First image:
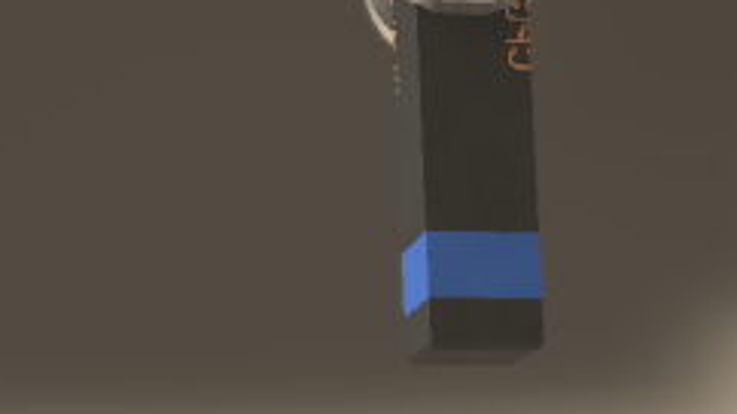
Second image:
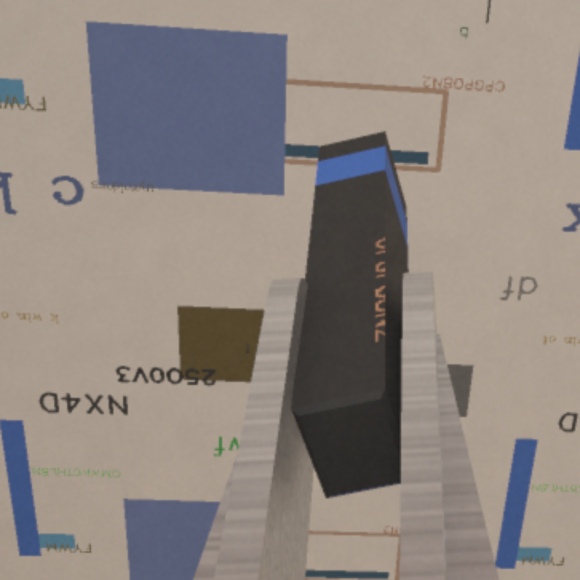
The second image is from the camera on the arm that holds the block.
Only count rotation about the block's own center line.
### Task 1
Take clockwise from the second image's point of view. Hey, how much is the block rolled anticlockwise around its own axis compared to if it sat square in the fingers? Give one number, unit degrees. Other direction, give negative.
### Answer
10
